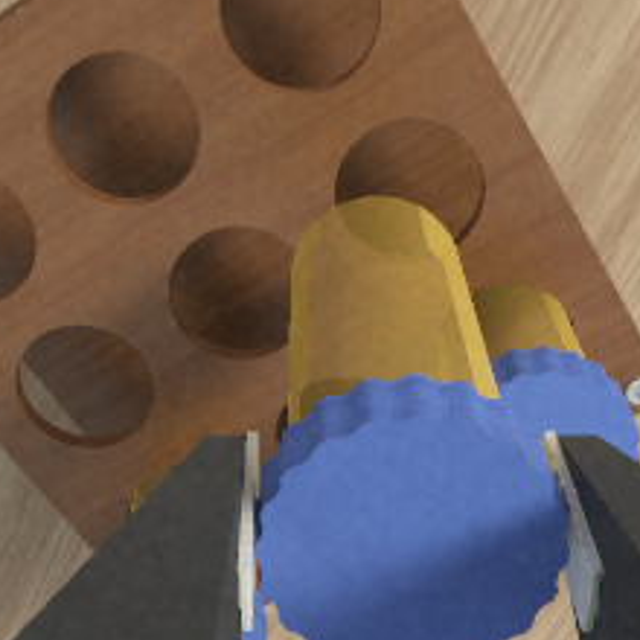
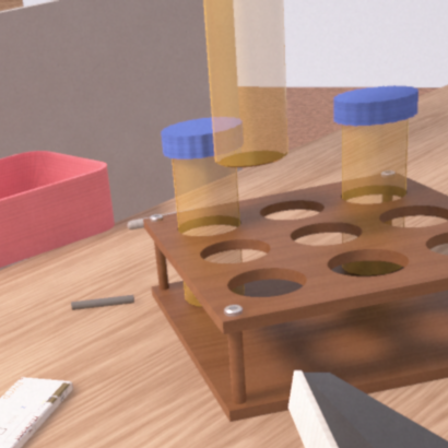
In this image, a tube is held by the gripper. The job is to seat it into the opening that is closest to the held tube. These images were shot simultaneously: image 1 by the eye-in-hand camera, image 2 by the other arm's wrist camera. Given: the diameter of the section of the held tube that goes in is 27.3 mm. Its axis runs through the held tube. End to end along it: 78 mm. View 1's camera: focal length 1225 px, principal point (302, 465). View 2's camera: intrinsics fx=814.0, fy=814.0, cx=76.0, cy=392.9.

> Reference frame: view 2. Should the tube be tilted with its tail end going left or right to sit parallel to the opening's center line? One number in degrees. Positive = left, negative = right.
0.0

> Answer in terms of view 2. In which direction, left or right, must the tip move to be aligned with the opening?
Left

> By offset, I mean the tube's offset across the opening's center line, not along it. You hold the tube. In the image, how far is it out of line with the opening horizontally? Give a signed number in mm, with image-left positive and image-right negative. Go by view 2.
-8.3 mm

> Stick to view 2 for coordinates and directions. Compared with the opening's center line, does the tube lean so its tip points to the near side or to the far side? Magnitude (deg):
0.0°
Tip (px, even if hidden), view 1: (375, 275)
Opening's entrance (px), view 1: (409, 193)
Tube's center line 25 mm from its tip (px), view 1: (383, 342)
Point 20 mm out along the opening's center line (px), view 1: (418, 231)
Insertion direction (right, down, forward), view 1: [0.00, -0.52, 0.86]
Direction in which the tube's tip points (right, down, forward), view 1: [0.00, -0.52, 0.86]
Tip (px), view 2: (251, 158)
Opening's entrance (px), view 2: (234, 250)
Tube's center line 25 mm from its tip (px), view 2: (247, 90)
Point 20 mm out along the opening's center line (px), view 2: (231, 202)
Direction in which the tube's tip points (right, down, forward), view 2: [0.15, 0.87, 0.47]
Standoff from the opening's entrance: 36.5 mm
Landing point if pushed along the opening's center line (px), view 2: (255, 249)
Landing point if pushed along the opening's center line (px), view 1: (365, 200)

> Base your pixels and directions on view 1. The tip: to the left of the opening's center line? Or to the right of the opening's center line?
Left

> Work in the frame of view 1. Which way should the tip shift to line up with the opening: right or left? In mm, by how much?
8.4 mm right
